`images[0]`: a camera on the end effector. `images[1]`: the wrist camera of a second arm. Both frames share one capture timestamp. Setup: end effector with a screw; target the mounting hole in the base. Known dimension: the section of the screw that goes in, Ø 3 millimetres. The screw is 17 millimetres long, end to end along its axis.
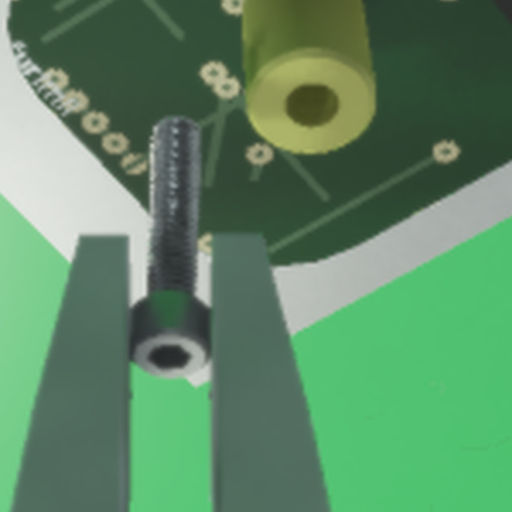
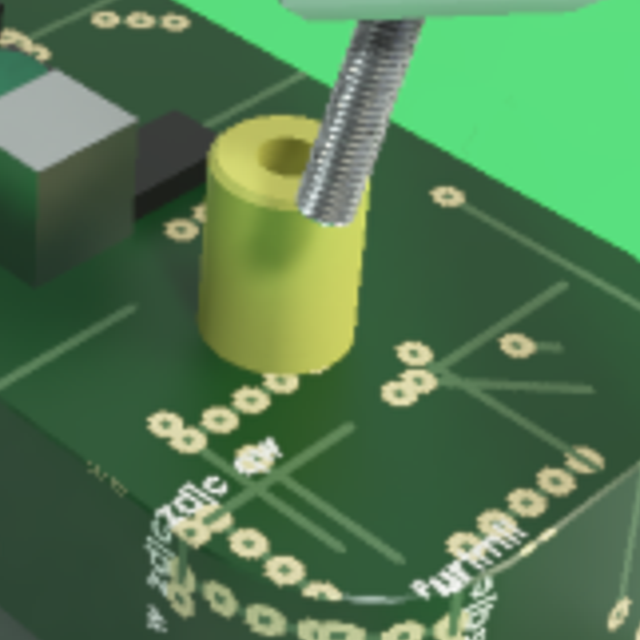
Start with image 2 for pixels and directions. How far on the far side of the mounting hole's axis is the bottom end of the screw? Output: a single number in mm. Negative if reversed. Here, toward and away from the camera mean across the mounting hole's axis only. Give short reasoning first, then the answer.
Image 2: tip at (324, 209), mounting hole at (289, 157)
Image 1: tip at (176, 130), mounting hole at (311, 105)
Let g be the gap along the axis, d the offset away from image 2's camera, and s the offset to the right in image 2
s ≈ 1.9 mm
In image 2 it looks -2.3 mm out along the axis: 0.82 g + 0.57 d = -2.3
In image 1 it looks -8.5 mm across the axis (right is positive): 0.93 d - 0.37 s = -8.5
Solving: g = 3.0 mm, d = -8.4 mm
Answer: -8.4

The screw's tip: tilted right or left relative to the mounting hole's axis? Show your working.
Tip at (324, 209)
10 mm back along its center line: (384, 37)
If it were straight, that would be at (341, 32)
The difference has a component of 44.0 px right
At about 21.97 px/mm, that's 44.0 / 21.97 = 2.0 mm
Its tail end leans asin(2.0 / 10) = 12° that way, so its tip points left
Answer: Left

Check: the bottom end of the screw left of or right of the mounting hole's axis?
Right
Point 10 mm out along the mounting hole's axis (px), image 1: (321, 206)
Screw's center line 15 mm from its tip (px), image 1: (170, 330)
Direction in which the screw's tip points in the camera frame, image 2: [-0.21, 0.86, 0.46]
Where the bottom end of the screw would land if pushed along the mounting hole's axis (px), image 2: (319, 260)
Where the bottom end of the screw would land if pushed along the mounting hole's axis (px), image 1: (176, 101)
